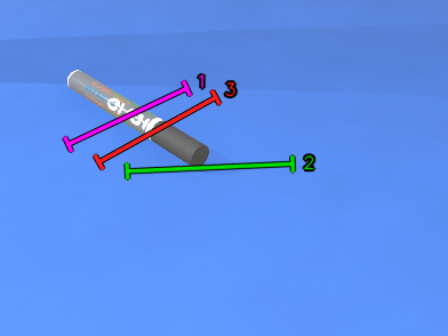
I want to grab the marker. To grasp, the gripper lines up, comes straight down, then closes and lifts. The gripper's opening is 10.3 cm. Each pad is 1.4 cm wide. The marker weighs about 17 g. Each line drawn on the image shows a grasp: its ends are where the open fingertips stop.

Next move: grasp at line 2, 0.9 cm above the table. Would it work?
No.
